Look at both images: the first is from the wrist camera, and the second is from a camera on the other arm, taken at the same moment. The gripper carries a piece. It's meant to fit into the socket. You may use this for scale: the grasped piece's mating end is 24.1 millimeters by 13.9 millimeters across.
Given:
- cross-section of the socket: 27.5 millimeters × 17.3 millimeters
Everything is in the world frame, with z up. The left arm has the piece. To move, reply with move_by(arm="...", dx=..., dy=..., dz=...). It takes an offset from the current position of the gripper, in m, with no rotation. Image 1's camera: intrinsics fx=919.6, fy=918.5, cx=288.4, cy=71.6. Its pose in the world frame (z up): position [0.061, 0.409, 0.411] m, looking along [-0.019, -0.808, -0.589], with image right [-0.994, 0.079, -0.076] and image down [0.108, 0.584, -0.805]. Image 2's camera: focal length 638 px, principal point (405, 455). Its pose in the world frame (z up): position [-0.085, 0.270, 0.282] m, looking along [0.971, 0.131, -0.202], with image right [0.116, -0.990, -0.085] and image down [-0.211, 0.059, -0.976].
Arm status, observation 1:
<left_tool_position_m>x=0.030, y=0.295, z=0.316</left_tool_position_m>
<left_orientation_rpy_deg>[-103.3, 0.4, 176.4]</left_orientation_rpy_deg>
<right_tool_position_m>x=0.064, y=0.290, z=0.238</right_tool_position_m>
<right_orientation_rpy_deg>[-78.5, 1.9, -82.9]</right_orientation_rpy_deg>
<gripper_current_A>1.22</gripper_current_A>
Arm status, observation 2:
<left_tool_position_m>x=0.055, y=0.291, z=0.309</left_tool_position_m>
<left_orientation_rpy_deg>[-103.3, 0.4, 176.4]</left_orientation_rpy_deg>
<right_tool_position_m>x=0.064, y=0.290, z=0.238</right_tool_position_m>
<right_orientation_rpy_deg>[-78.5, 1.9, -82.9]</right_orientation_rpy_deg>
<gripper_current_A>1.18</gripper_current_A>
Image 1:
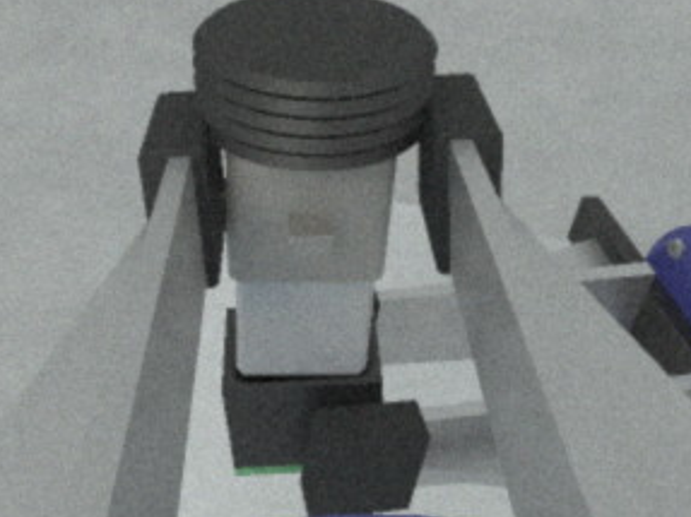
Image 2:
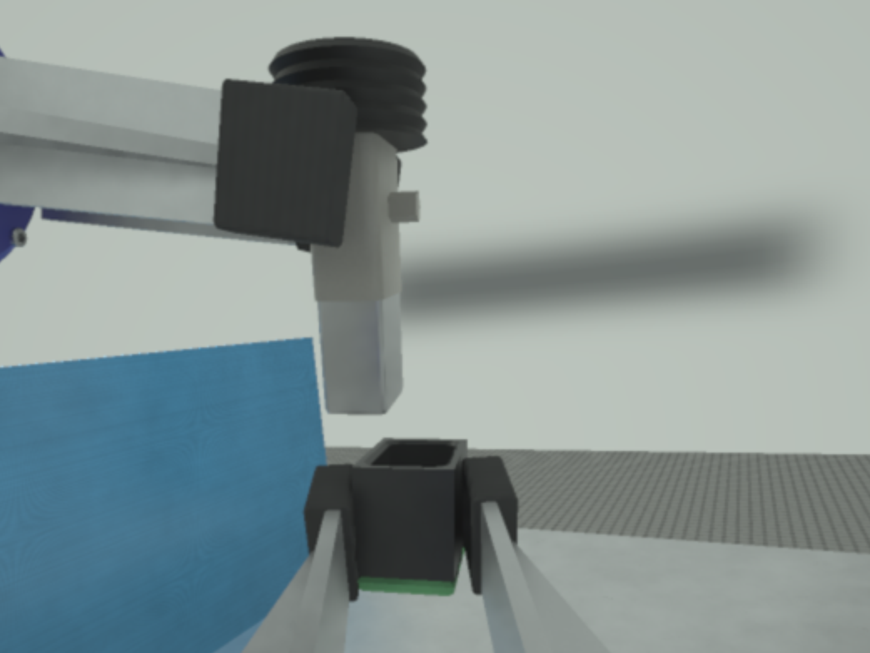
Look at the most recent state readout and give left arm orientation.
[-103.3, 0.4, 176.4]

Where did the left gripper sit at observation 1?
x=0.030, y=0.295, z=0.316
